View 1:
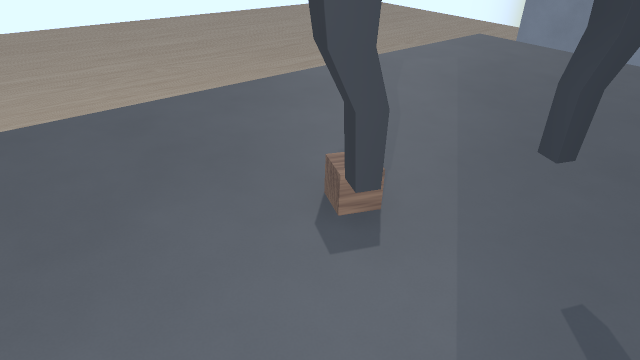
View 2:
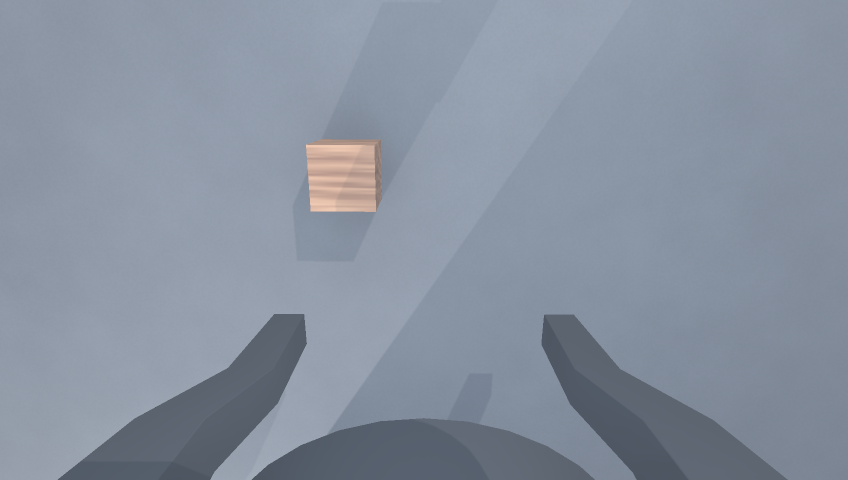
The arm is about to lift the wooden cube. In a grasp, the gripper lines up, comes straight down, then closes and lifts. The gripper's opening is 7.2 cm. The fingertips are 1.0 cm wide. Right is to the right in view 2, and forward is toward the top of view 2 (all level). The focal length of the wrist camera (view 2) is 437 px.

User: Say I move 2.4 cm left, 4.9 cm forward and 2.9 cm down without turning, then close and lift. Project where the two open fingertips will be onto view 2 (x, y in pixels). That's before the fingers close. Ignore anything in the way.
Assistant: [243, 154] and [459, 154]

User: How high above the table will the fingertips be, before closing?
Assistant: 0.7 cm

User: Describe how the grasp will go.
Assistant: It's held firmly, and lifts cleanly.

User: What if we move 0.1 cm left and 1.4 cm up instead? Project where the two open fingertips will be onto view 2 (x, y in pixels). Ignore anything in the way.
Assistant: [288, 355] and [551, 355]

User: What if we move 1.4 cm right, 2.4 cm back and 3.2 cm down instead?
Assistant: [367, 344] and [551, 344]

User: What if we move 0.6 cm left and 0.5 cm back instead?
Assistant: [288, 342] and [522, 343]

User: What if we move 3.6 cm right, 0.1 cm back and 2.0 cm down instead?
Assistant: [422, 303] and [629, 304]

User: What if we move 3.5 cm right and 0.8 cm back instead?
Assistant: [419, 353] and [652, 353]

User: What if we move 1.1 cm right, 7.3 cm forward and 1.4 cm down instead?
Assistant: [336, 76] and [589, 77]
